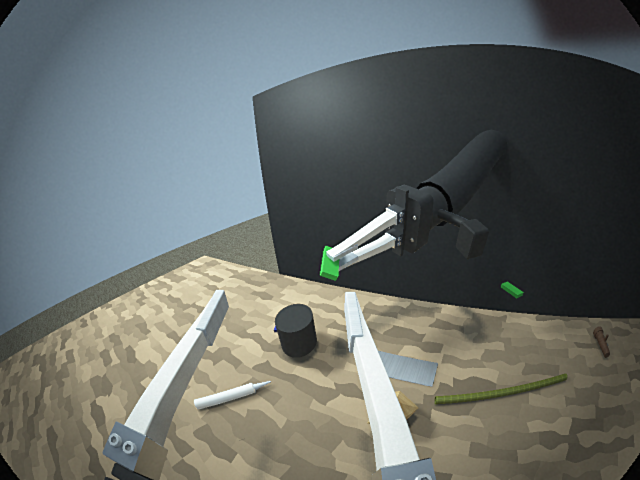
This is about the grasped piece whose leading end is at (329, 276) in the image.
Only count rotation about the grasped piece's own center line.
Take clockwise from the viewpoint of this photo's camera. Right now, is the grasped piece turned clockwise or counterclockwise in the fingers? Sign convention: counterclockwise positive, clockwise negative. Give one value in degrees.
-27.1
